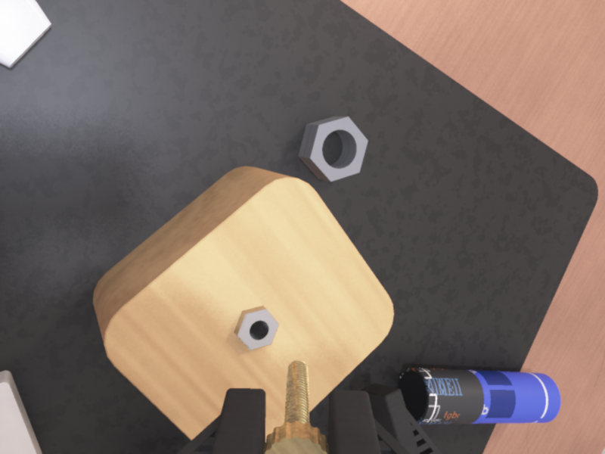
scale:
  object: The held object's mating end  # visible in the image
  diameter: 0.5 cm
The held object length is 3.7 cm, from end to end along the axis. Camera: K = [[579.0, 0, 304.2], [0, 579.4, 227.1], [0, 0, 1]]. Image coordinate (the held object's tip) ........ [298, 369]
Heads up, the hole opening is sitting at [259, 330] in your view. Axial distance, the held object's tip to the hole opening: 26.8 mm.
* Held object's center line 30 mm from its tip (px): [296, 445]
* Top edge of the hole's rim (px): [259, 320]
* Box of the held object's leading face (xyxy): [287, 359, 308, 378]
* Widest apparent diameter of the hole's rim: 21 px
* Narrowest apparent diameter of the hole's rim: 18 px
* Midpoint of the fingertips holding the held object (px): [296, 430]
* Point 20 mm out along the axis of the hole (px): [286, 358]
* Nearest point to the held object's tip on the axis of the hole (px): [297, 369]
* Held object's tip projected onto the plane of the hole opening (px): [259, 330]

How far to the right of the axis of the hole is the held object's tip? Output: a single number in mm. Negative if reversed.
0.0

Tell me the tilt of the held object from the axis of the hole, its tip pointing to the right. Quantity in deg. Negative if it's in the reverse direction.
24

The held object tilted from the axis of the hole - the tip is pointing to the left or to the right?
Right

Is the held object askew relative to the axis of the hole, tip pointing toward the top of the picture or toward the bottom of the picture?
Up
